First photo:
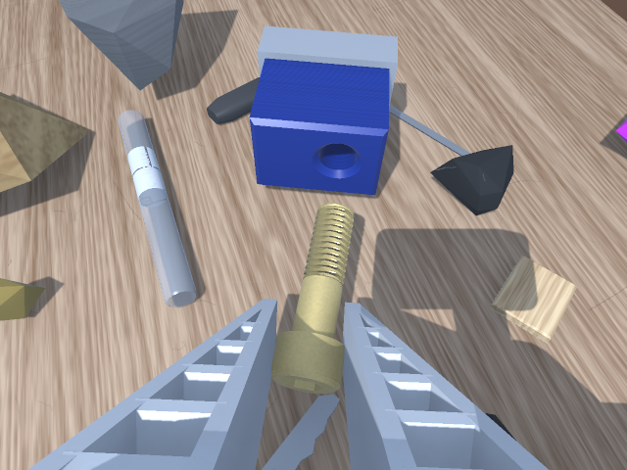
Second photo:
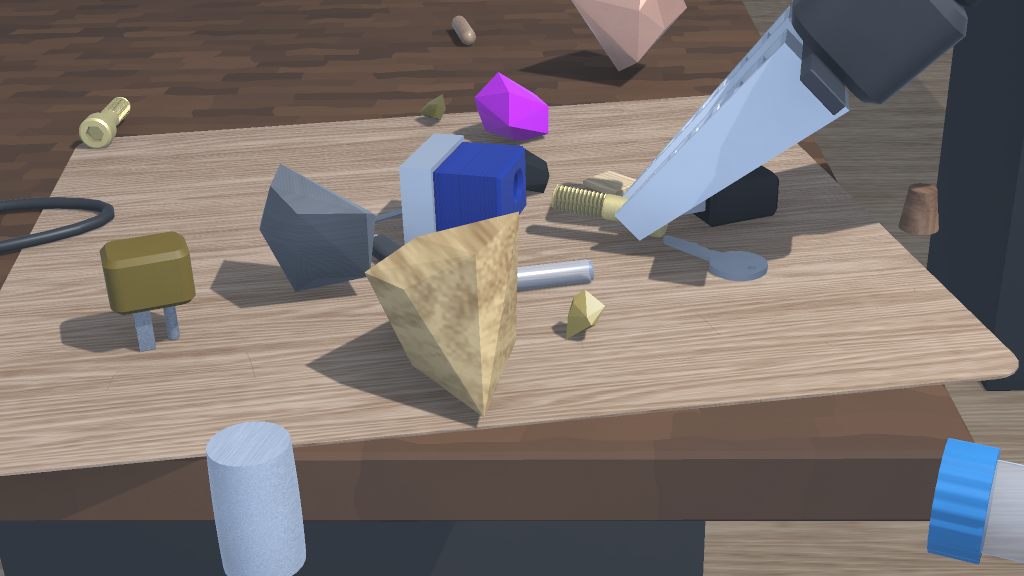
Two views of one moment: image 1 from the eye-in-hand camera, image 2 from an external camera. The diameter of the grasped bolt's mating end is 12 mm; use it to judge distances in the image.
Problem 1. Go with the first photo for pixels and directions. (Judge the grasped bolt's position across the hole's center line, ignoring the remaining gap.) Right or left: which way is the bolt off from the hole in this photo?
It's off to the right.
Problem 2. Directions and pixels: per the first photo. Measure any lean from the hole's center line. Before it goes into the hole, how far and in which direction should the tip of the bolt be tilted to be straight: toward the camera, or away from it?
5° away from the camera
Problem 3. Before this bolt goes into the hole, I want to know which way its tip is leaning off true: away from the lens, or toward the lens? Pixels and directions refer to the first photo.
Toward the lens
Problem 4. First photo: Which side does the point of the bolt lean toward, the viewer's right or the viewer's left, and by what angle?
The viewer's right, 4°
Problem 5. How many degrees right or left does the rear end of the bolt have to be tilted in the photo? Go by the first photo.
4° right.
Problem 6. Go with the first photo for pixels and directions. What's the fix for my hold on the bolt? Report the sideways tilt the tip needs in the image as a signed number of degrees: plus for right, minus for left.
-4°
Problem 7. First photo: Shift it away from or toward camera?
Toward
